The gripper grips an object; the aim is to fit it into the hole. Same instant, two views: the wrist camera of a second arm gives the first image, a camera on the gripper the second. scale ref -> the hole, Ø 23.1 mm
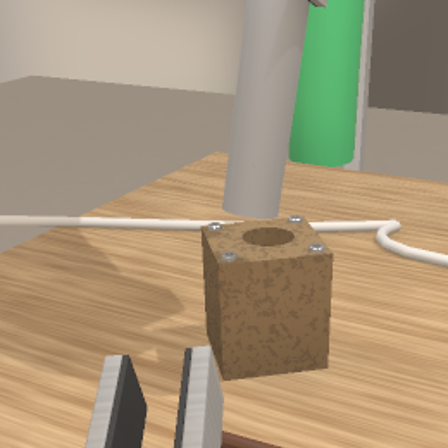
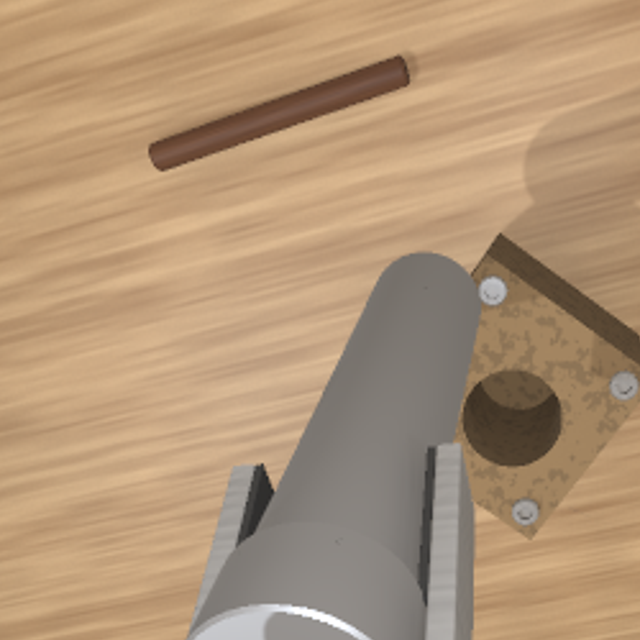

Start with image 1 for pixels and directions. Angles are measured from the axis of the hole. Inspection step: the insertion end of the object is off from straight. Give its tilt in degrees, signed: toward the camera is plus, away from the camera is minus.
8°

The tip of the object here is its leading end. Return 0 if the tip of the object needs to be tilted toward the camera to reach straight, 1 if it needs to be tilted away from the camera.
1

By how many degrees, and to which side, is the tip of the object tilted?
9° to the left

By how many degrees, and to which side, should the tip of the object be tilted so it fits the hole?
9° to the right

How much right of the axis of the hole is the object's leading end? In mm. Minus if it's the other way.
-7

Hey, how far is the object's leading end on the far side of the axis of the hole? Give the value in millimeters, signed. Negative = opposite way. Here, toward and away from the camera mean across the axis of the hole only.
-33

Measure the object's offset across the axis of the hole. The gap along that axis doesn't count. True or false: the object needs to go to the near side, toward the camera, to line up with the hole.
False
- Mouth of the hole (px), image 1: [268, 236]
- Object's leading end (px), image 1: [250, 212]
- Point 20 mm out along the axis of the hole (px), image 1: [268, 191]
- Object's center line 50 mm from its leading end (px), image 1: [268, 72]
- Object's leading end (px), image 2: [426, 306]
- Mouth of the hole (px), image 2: [512, 419]
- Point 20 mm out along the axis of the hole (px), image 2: [508, 443]
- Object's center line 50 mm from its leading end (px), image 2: [387, 419]
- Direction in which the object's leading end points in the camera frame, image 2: [0.10, -0.55, 0.83]
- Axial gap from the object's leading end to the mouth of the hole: 22 mm
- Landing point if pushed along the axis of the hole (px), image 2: [438, 290]
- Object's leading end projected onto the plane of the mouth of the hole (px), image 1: [250, 265]
